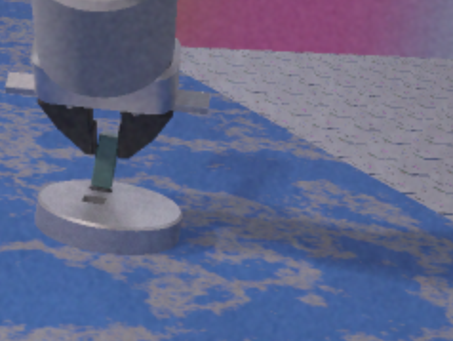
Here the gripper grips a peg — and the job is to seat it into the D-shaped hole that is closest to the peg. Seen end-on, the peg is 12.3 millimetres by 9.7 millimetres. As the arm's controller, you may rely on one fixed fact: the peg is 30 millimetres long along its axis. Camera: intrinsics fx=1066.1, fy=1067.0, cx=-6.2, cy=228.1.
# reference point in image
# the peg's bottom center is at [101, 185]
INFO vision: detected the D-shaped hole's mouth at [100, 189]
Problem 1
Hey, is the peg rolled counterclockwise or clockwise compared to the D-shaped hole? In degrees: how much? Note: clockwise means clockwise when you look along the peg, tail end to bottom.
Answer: Can't tell exactly from this view: somewhere between 27° clockwise and 14° counterclockwise. A closer look or another angle would help.
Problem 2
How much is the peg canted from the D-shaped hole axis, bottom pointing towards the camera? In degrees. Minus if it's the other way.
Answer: 0
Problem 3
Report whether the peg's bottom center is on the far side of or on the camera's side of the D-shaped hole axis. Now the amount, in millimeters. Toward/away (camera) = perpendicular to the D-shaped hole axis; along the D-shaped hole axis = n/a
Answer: Can't tell exactly from this view: somewhere between 7.0 mm to the camera's side and 9.0 mm to the far side. A closer look or another angle would help.
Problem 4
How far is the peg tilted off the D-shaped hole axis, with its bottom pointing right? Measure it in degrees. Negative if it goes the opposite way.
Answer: -2
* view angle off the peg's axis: 72°
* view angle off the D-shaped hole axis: 72°
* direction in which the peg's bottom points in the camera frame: [-0.13, 0.93, 0.35]
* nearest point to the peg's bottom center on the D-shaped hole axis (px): [100, 185]
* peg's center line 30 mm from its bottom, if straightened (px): [108, 134]
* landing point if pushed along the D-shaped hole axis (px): [100, 189]
